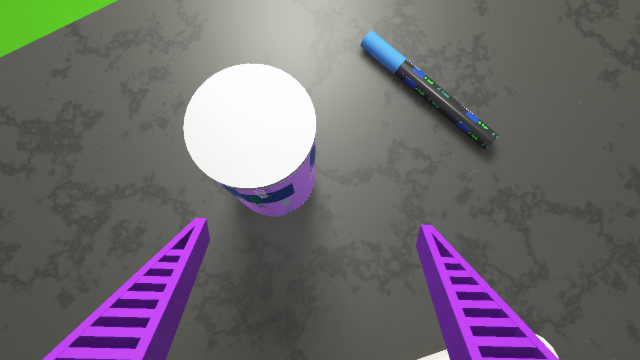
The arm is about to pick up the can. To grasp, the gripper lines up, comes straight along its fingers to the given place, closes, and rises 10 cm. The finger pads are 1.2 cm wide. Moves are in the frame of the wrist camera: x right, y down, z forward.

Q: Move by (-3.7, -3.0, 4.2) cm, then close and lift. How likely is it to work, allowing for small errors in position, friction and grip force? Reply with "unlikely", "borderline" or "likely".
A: likely
